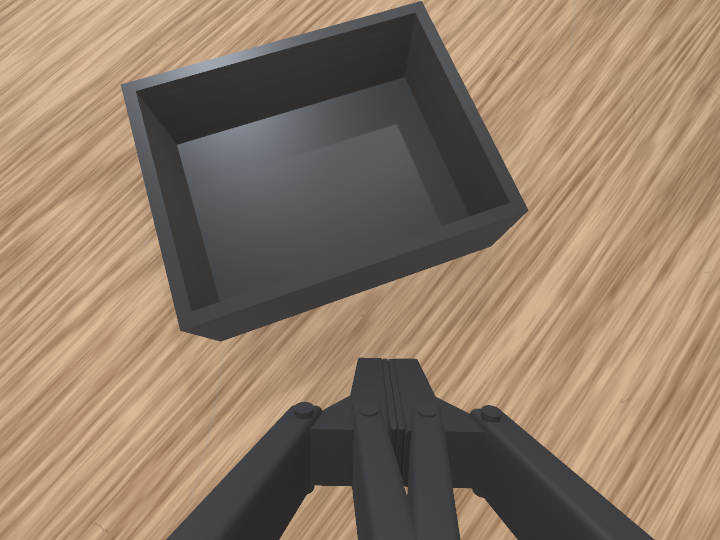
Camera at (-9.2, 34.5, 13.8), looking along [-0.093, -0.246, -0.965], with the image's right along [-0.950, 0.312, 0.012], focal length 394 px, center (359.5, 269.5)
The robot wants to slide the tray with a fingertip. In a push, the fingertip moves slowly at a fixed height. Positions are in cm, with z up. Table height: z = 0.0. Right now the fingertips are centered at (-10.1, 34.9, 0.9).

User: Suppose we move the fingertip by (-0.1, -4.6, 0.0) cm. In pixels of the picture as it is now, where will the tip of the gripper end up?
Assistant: (345, 248)

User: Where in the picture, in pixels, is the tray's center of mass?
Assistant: (321, 178)

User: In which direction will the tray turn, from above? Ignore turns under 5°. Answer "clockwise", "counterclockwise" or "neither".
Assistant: neither

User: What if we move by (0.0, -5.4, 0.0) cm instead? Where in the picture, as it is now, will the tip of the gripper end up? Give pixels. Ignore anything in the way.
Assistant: (335, 226)

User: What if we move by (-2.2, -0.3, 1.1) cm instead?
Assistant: (456, 347)
